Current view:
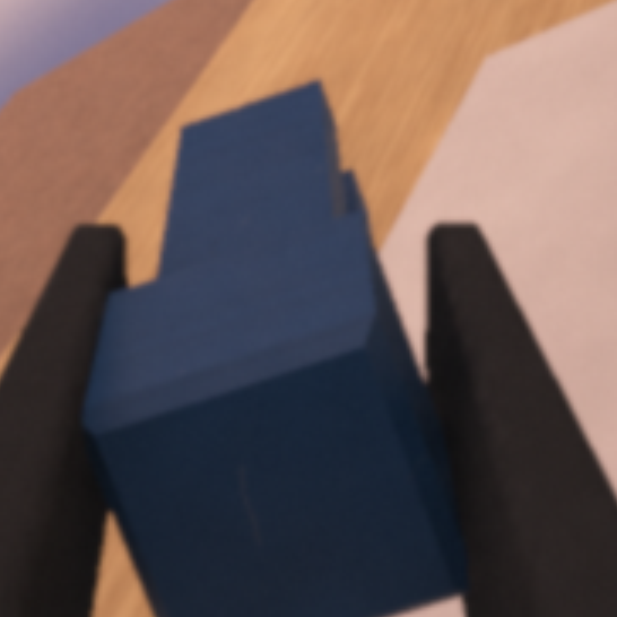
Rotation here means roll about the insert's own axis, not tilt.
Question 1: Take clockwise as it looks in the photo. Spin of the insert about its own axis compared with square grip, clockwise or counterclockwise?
counterclockwise
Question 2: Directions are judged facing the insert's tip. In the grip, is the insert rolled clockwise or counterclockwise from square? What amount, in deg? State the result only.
clockwise, 19°
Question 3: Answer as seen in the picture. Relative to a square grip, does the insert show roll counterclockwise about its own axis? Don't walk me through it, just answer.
yes
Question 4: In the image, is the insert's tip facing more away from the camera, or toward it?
away
